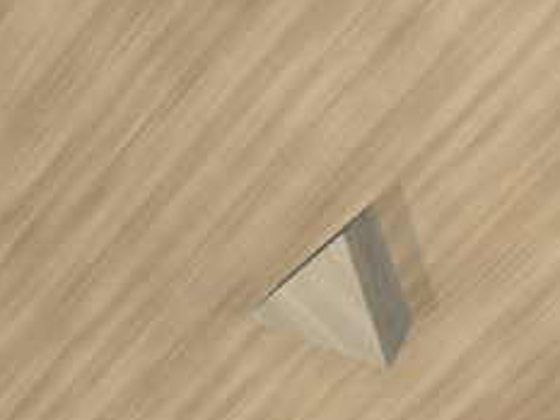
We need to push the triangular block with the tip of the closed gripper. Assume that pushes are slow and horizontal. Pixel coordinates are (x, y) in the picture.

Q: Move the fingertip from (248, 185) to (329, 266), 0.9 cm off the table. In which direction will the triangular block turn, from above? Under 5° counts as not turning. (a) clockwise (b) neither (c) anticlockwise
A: b
